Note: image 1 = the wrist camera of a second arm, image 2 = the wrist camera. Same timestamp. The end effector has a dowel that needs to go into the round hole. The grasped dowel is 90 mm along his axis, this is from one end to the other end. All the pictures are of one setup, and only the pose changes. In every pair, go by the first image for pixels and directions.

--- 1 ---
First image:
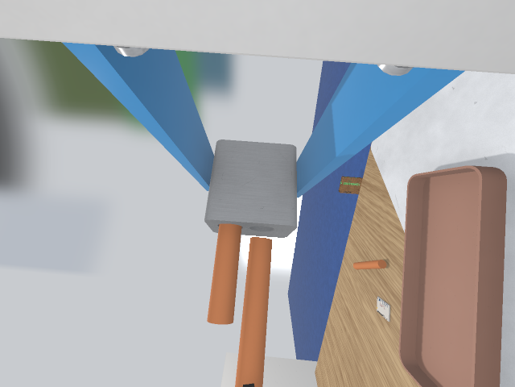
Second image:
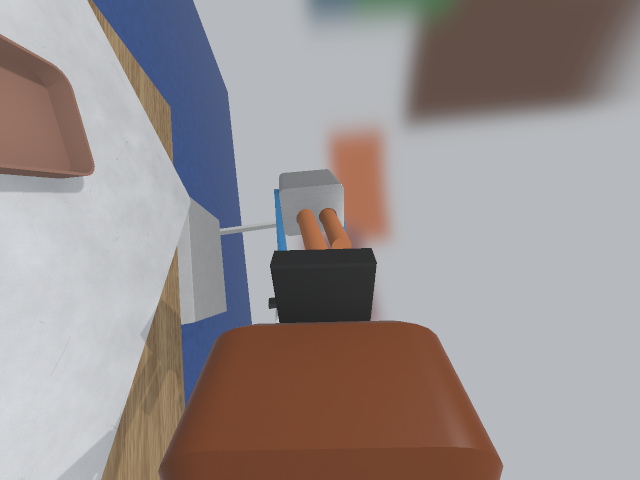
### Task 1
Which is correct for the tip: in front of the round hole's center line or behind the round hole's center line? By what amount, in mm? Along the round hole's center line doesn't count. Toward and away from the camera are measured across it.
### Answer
4.2 mm behind
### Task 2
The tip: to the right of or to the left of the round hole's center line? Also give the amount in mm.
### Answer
0.2 mm left
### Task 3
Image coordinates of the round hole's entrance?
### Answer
[262, 228]

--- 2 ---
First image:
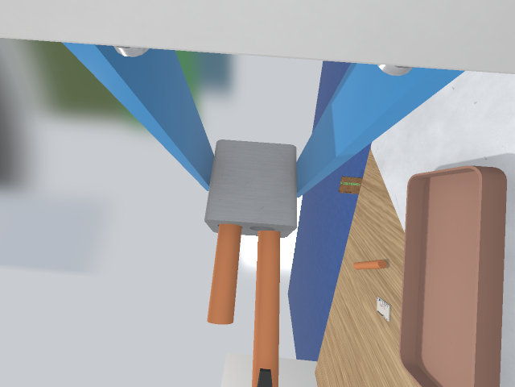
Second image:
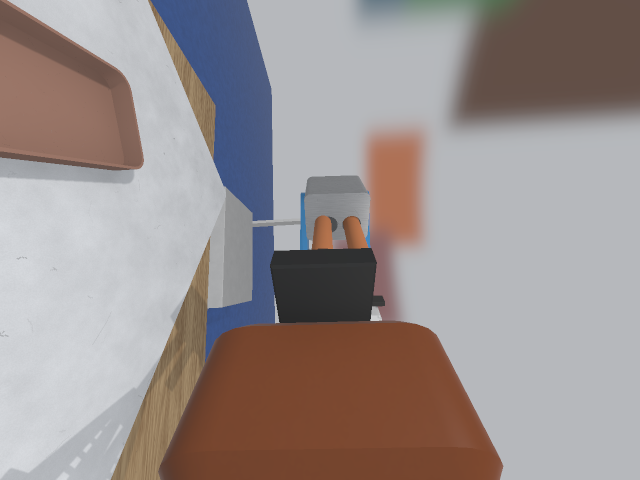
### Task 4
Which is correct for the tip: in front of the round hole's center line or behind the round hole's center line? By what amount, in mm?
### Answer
2.5 mm behind
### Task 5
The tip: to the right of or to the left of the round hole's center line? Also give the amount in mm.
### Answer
4.4 mm right
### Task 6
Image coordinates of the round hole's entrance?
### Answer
[262, 228]
